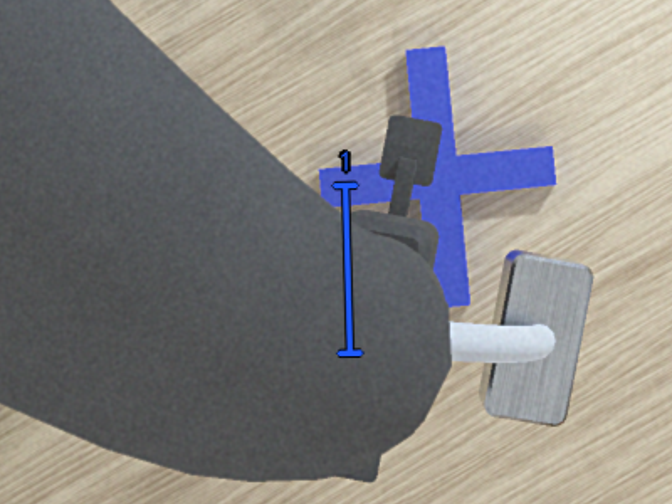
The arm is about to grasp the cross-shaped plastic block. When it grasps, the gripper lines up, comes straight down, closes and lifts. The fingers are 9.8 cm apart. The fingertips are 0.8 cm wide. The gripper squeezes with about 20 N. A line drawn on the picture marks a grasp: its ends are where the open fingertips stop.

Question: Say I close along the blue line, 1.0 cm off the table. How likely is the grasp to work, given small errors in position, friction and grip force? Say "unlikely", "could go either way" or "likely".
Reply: unlikely
